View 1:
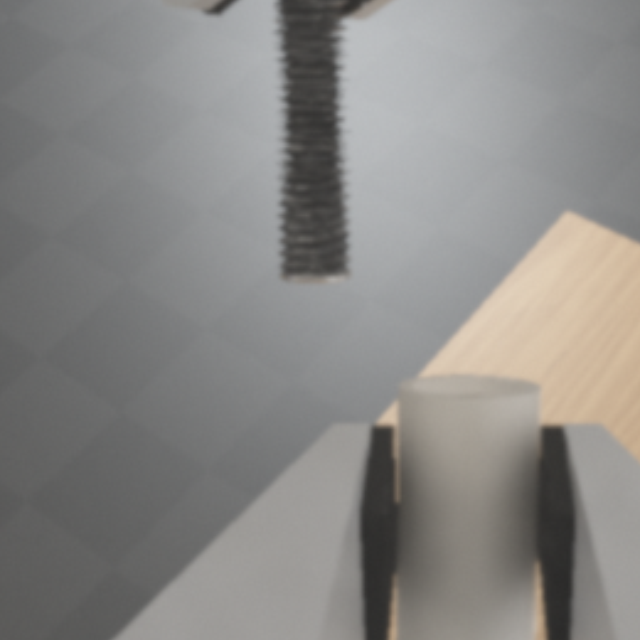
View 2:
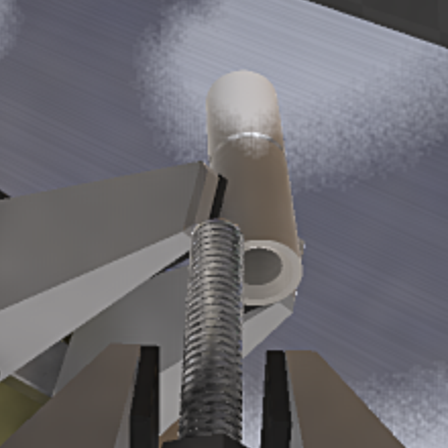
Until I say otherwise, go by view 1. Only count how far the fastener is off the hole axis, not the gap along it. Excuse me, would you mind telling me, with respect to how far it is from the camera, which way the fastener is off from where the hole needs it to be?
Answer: Too far from the camera
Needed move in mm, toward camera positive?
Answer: 8.1 mm
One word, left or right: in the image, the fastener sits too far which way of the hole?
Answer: left
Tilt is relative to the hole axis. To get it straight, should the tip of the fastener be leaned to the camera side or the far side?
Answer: Lean it 4° to the camera side.
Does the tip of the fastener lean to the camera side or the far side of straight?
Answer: It leans to the far side, by 4°.
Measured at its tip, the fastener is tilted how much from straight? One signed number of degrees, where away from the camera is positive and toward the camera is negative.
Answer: +4°
